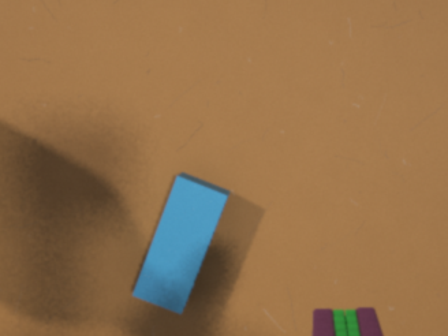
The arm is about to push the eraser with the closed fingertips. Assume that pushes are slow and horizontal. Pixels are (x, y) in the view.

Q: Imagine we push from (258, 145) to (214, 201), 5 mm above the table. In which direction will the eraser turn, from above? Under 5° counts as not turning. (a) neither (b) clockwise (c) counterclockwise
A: a
